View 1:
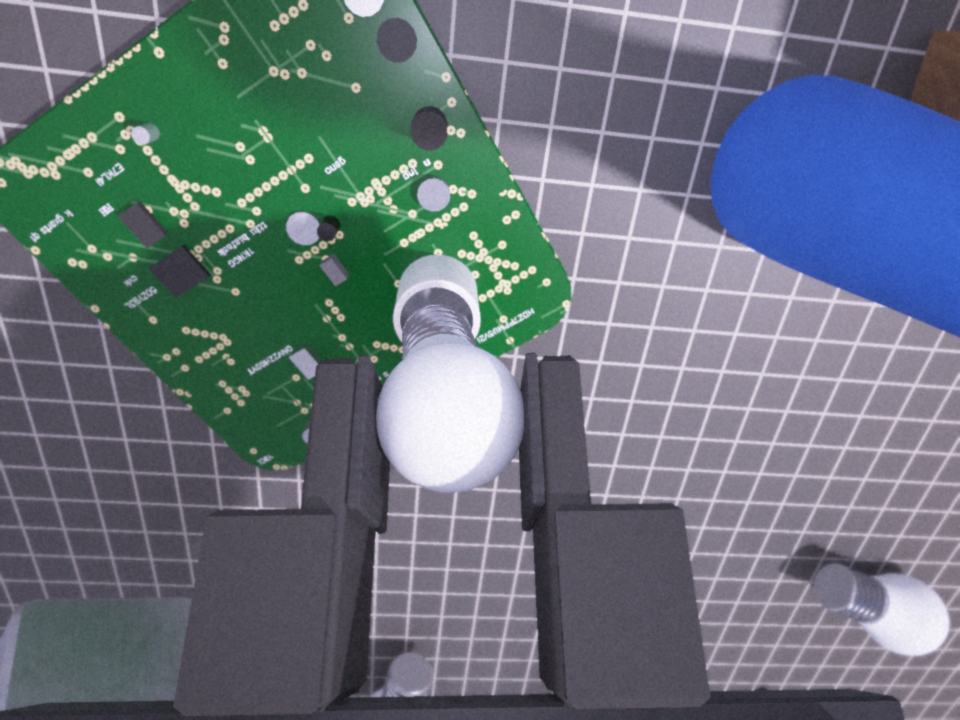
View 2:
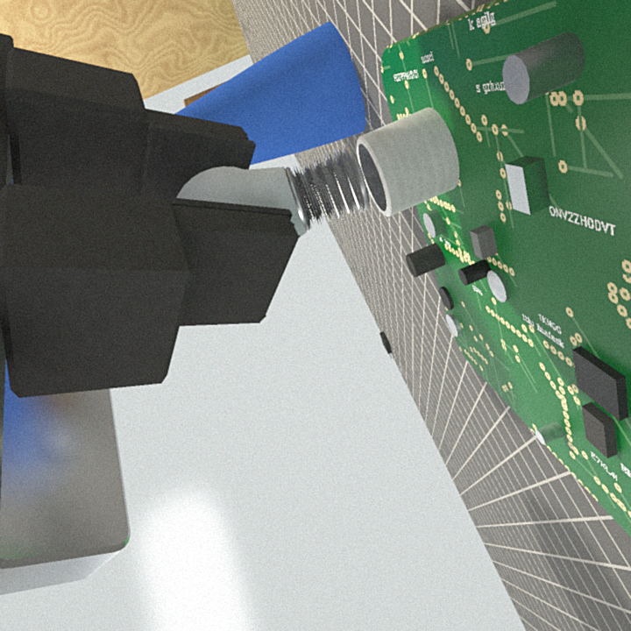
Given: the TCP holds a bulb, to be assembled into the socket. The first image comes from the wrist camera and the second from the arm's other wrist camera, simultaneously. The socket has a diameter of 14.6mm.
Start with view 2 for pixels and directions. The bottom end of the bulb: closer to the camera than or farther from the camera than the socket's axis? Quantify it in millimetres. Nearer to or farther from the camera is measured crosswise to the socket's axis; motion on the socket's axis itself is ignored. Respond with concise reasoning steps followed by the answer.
View 2: leading end at (359, 176), socket at (372, 178)
View 1: leading end at (436, 334), socket at (436, 321)
Let g be the gap along the axis, d the offset away from view 2's camera, and s the offset downward in view 2
s ≈ -1.2 mm
In view 2 it looks 2.2 mm out along the axis: 0.98 g + 0.21 d = 2.2
In view 1 it looks 2.6 mm out along the axis: 0.43 g - 0.66 d - 0.62 s = 2.6
Solving: g = 2.5 mm, d = -1.2 mm
Final answer: 1.2 mm closer
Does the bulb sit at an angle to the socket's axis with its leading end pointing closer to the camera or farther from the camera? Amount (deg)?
4 degrees closer
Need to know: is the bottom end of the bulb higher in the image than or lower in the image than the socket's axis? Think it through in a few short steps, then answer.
Leading end at (359, 176), socket at (372, 178)
Gap along the axis ≈ 2.5 mm
Pushed straight in, it lands at (371, 172)
Its miss has a component of 6.2 px up in the image
Scale that way ≈ 4.99 px/mm
Offset = 6.2 / 4.99 = 1.2 mm
Final answer: Higher
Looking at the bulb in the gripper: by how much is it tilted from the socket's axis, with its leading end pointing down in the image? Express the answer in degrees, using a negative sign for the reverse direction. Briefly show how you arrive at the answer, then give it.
Leading end at (359, 176)
10 mm back along its center line: (313, 193)
If it were straight, that would be at (314, 196)
The difference has a component of 2.8 px up in the image
At about 5.01 px/mm, that's 2.8 / 5.01 = 0.6 mm
Its rear end leans asin(0.6 / 10) = 3° that way, so its leading end points down in the image
Final answer: 3
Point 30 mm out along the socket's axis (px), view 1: (434, 405)
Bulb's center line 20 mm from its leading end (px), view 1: (446, 387)
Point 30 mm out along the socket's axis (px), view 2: (239, 235)
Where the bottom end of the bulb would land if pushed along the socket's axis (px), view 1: (437, 329)
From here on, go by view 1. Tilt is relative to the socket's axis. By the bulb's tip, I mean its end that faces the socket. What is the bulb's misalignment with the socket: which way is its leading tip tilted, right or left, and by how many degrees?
Left, 5 degrees
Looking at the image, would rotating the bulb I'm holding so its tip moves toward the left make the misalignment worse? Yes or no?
Yes
